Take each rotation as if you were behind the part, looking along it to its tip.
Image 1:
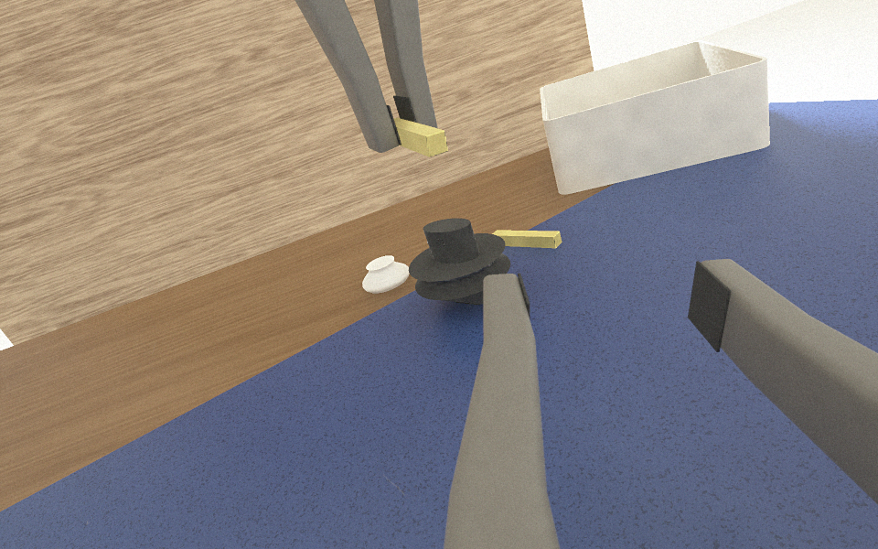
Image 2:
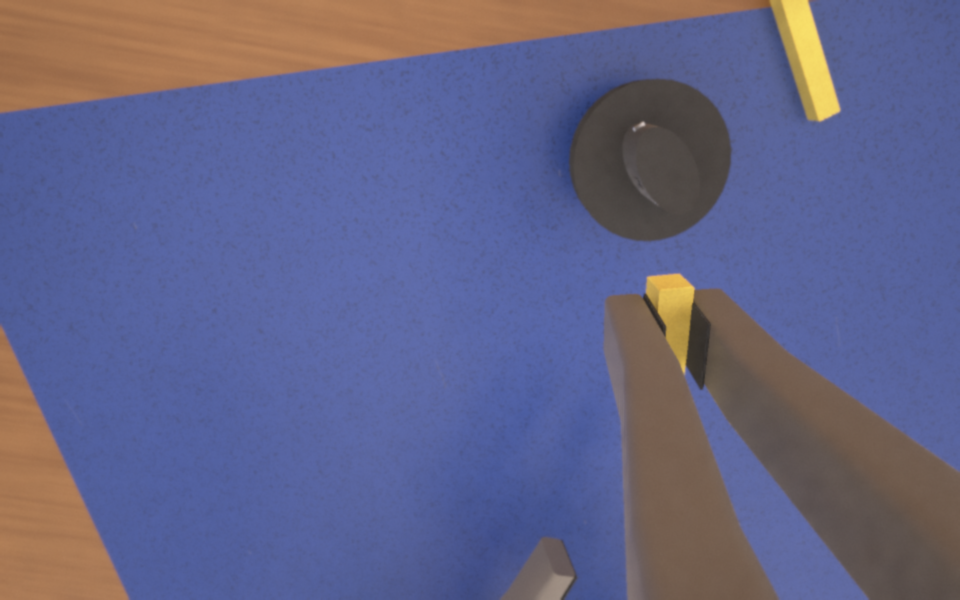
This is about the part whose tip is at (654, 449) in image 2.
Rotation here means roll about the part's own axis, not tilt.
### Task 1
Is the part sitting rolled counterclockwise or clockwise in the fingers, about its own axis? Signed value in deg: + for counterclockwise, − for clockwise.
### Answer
5
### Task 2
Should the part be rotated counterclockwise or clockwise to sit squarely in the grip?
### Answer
Clockwise
